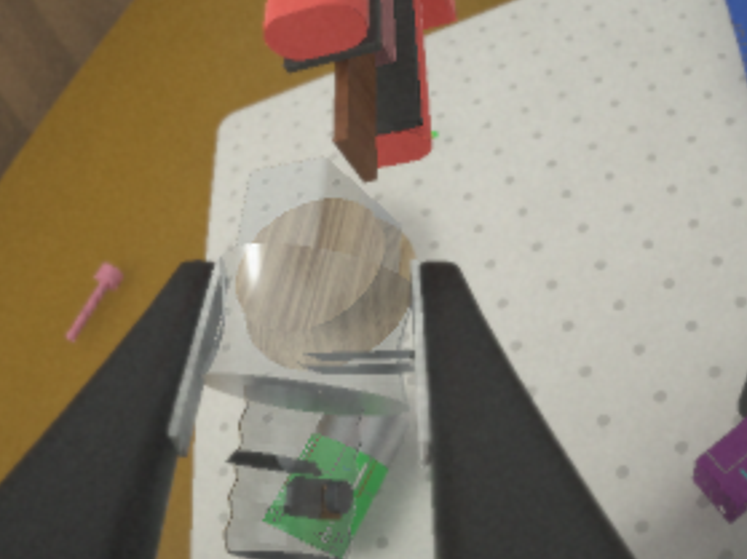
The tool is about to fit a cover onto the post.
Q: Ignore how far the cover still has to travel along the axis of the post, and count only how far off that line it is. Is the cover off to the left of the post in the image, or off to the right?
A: It's off to the left.
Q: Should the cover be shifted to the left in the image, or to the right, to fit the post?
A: It should be shifted to the right.
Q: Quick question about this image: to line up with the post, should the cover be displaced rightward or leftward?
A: It should be displaced rightward.
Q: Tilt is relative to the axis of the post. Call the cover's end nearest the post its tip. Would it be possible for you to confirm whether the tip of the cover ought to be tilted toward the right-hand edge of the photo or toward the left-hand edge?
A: It ought to be tilted toward the left-hand edge.
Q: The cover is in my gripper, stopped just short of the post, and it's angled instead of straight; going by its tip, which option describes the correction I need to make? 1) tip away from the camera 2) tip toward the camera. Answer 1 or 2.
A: 1
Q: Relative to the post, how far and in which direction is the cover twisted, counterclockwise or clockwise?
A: It's twisted 7° counterclockwise.
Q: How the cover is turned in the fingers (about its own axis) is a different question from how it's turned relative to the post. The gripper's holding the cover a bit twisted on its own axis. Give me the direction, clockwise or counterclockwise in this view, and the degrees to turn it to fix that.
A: Clockwise, 26°
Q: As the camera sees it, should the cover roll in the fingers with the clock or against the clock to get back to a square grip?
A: with the clock
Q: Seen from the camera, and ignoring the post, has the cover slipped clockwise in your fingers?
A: No
